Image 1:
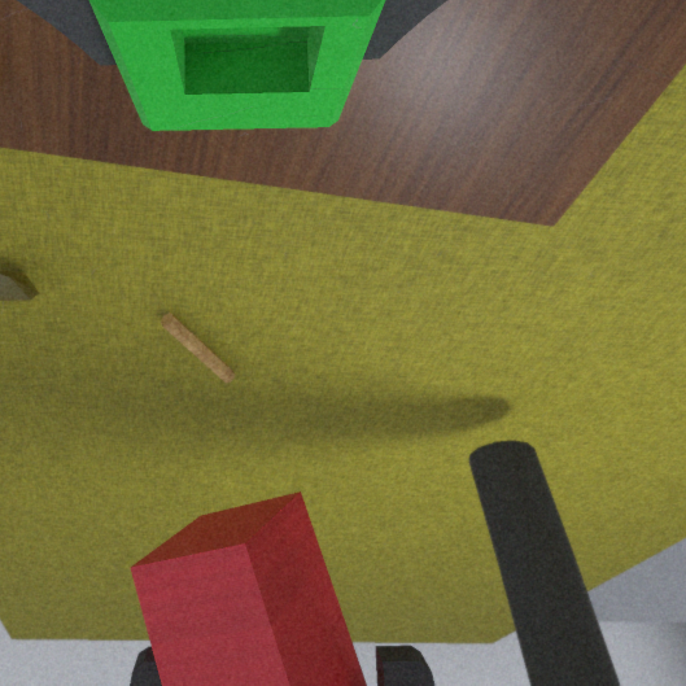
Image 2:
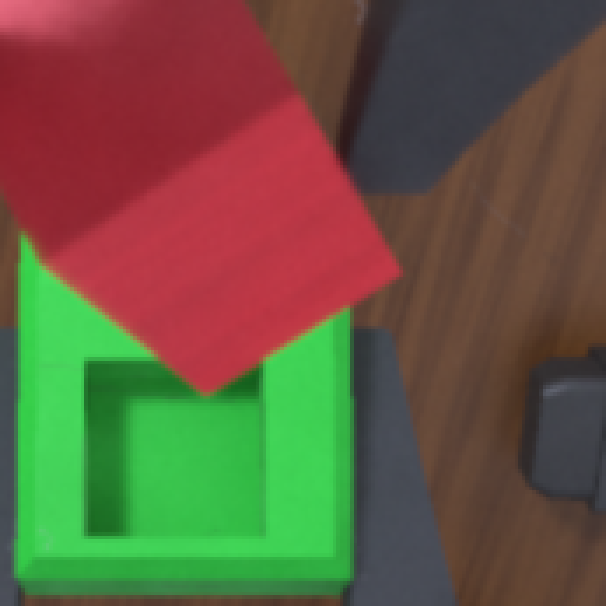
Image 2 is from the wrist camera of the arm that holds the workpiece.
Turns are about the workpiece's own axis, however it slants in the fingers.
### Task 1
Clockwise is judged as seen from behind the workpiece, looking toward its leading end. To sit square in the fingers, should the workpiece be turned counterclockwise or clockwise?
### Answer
Clockwise
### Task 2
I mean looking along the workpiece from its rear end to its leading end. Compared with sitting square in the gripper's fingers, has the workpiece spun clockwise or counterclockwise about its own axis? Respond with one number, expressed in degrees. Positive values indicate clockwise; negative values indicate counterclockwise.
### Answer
-28.3
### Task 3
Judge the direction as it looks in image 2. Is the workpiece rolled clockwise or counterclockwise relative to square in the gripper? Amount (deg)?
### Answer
28.3° counterclockwise
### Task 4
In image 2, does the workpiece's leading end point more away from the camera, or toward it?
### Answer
Away
